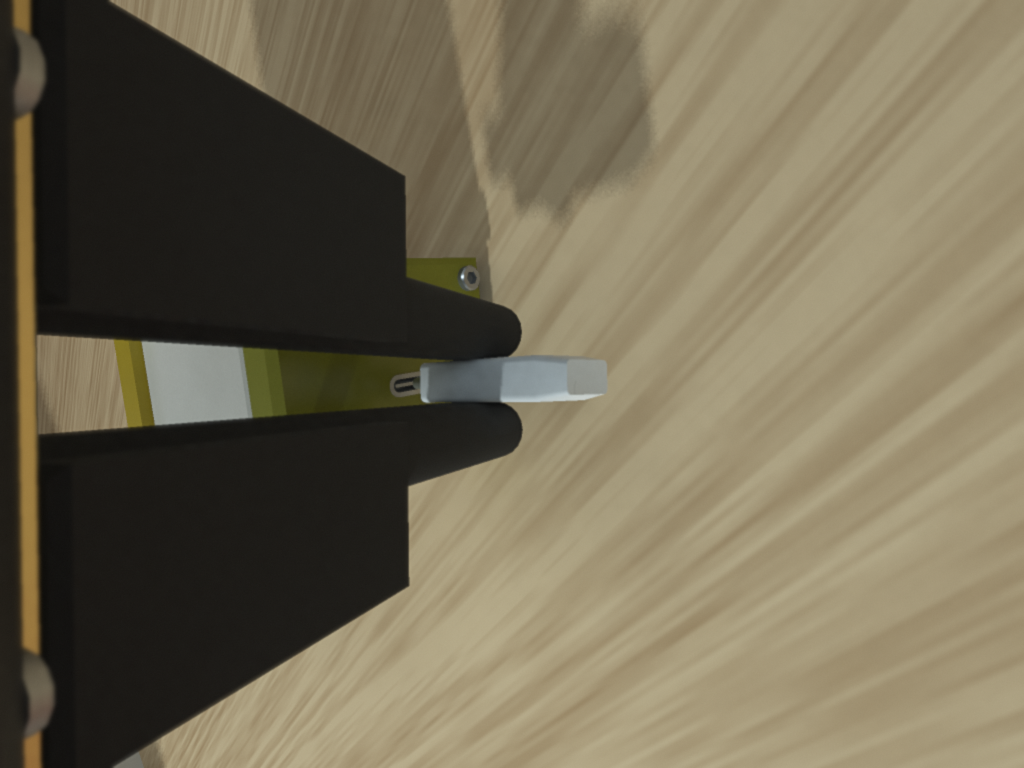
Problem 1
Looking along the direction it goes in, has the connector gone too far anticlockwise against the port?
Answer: No

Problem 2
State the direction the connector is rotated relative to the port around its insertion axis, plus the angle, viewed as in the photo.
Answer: clockwise, 7.7°

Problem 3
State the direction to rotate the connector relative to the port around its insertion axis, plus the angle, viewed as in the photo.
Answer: counterclockwise, 7.7°
